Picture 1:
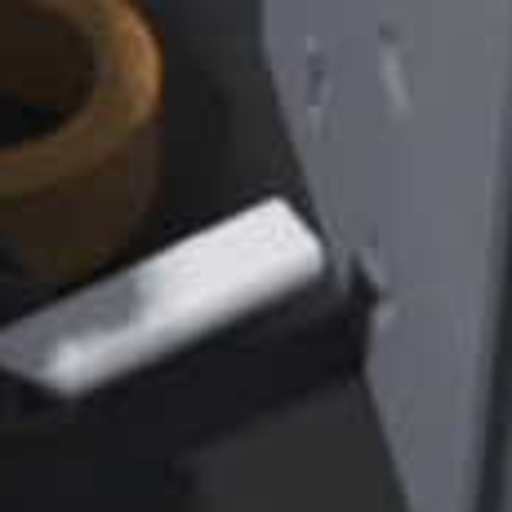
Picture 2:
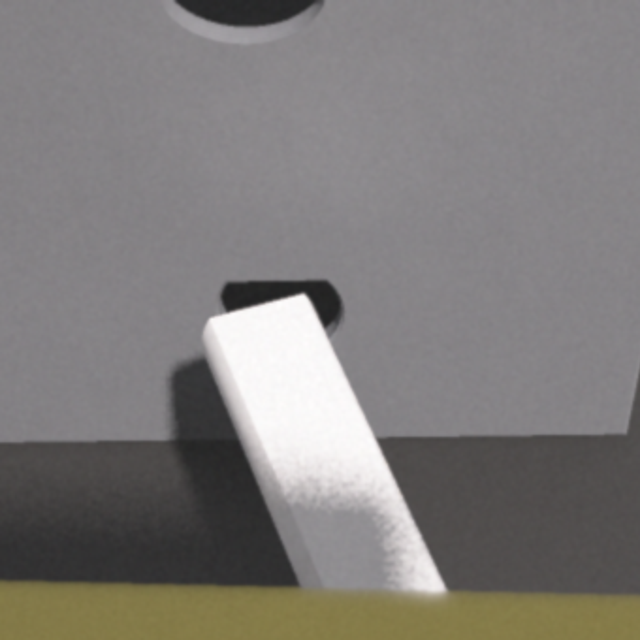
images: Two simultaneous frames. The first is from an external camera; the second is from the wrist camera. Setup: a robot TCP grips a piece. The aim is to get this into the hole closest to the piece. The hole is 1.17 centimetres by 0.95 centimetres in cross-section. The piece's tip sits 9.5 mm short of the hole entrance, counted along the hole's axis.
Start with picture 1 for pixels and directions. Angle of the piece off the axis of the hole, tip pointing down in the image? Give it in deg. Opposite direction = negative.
-18
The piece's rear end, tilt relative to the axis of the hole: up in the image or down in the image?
down
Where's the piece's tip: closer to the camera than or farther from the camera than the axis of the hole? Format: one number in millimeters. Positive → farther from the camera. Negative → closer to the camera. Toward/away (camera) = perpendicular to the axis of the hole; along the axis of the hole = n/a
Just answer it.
-4.5
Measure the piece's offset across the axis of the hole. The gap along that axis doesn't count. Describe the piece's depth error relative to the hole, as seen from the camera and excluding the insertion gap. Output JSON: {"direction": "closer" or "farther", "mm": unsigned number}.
{"direction": "closer", "mm": 4.5}
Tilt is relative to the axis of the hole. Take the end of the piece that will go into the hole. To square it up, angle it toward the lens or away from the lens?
Toward the lens
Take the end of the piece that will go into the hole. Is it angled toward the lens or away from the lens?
Away from the lens
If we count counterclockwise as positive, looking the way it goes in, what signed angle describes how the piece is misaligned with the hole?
-3°
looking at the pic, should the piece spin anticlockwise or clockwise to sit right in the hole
anticlockwise
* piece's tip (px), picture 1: (298, 239)
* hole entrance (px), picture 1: (378, 278)
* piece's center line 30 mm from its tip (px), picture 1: (72, 348)
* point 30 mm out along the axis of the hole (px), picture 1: (122, 306)
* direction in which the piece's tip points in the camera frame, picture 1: [0.88, -0.37, 0.29]
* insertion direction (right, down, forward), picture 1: [0.99, -0.10, 0.06]
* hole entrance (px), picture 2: (280, 312)
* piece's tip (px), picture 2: (258, 330)
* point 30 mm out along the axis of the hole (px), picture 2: (264, 570)
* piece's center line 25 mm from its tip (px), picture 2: (359, 559)
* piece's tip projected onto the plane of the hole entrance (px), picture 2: (264, 254)
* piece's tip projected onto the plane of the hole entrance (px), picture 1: (380, 230)
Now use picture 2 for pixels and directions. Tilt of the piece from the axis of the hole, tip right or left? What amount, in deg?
left, 22°
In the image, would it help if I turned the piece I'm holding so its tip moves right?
Yes
